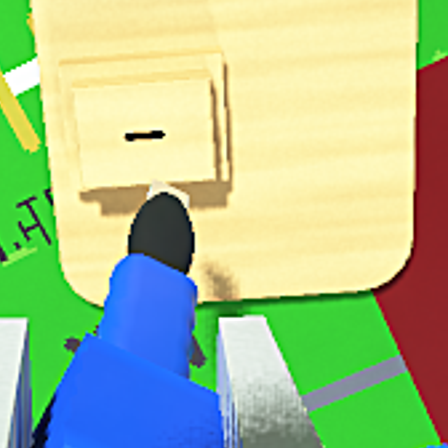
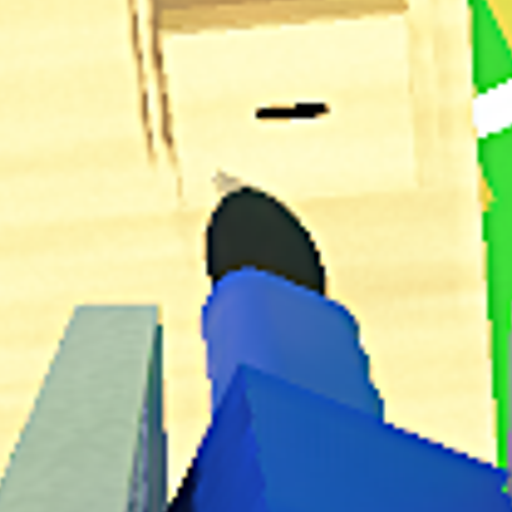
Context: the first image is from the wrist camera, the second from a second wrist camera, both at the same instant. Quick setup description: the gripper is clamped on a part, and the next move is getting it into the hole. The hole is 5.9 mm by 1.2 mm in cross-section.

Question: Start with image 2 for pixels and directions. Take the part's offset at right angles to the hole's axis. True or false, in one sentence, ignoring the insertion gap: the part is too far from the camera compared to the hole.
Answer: False, it is not too far from the camera.
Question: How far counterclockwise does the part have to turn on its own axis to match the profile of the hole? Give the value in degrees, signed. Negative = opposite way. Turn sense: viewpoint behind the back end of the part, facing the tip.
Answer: 30.6
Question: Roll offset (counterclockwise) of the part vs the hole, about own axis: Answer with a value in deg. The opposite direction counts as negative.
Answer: -30.6
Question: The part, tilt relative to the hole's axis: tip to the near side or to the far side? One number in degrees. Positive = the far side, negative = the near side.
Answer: 2.8
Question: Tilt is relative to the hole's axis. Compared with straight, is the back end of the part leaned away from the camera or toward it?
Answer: Toward the camera
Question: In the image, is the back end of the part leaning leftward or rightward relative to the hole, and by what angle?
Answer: Rightward, 4.2°
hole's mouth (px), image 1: [144, 135]
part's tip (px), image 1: [170, 189]
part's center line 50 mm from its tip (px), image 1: [138, 384]
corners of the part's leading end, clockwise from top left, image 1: [153, 177], [190, 195], [187, 201], [150, 183]
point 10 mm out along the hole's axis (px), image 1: [144, 156]
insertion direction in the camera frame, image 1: [0.02, -0.44, 0.90]
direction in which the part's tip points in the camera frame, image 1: [0.09, -0.48, 0.87]
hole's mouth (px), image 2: [292, 111]
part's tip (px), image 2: [247, 188]
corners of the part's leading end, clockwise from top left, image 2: [215, 168], [284, 197], [278, 208], [210, 179]
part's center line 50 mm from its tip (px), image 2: [312, 471]
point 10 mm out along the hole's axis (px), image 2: [293, 152]
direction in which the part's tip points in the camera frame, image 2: [-0.11, -0.36, 0.93]
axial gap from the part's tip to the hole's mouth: 21 mm
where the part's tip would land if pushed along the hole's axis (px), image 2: [248, 100]
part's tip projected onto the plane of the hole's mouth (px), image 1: [168, 142]
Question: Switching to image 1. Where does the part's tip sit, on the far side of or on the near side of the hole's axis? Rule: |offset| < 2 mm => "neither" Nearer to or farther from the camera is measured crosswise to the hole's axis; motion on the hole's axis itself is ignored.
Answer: neither
